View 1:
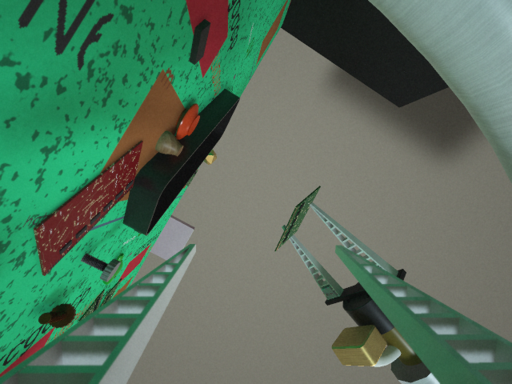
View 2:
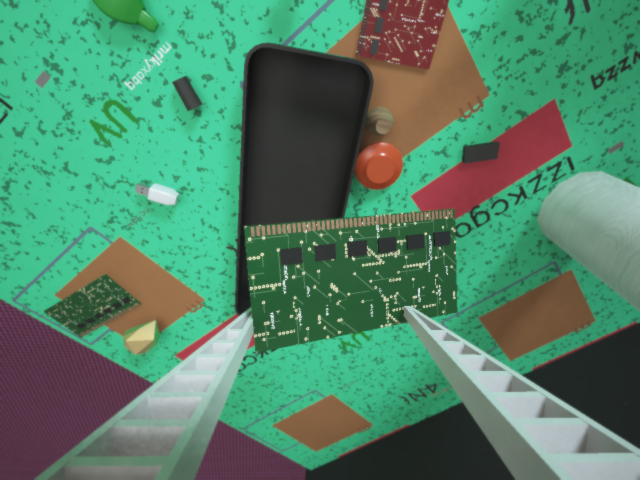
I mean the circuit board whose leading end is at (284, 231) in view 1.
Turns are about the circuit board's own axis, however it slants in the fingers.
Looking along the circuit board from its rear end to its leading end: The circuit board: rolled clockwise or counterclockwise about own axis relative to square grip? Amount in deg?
Clockwise, 16.4°
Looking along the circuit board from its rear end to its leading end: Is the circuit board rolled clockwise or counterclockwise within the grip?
Clockwise
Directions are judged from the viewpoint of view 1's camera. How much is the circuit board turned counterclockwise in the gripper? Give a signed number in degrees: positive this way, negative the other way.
16.4
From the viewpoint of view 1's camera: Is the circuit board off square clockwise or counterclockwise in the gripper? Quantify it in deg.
Counterclockwise, 16.4°
